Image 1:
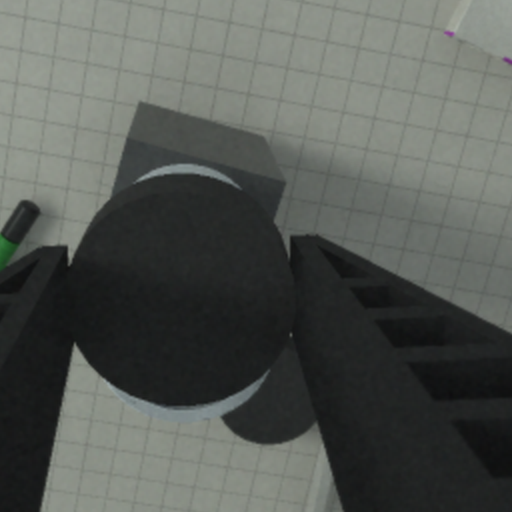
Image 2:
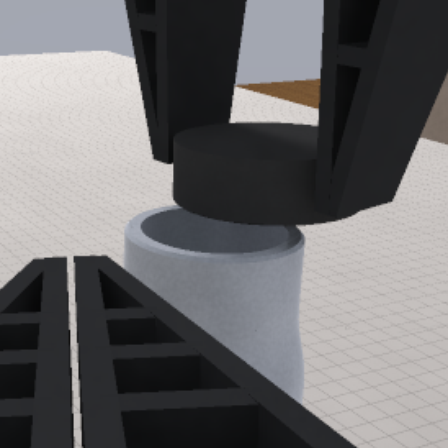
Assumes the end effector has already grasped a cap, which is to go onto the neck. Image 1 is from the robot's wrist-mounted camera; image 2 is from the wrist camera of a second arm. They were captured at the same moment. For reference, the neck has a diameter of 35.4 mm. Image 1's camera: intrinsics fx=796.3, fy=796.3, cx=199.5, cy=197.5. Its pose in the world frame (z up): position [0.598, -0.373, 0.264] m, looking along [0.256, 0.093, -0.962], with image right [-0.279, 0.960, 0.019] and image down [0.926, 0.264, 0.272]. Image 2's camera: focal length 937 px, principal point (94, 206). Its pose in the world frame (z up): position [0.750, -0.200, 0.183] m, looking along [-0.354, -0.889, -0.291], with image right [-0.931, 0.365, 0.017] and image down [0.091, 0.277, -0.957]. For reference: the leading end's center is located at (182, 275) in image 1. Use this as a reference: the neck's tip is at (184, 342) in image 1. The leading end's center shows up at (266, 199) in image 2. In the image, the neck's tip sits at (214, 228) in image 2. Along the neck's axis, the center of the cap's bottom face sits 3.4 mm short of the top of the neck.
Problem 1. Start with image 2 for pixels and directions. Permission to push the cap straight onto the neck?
Not yet. Shift the cap 1.01 cm left and 1.12 cm closer to the camera. Then slide it straight on.
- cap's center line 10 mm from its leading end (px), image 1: (180, 297)
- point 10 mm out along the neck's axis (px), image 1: (184, 367)
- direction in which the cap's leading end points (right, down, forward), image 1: [0.02, -0.28, 0.96]
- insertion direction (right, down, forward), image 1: [-0.02, -0.27, 0.96]
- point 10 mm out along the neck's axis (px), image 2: (216, 179)
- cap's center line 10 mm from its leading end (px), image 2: (268, 151)
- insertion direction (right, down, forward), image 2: [-0.02, 0.96, 0.29]
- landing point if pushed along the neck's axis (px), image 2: (265, 215)
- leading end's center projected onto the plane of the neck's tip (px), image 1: (182, 268)
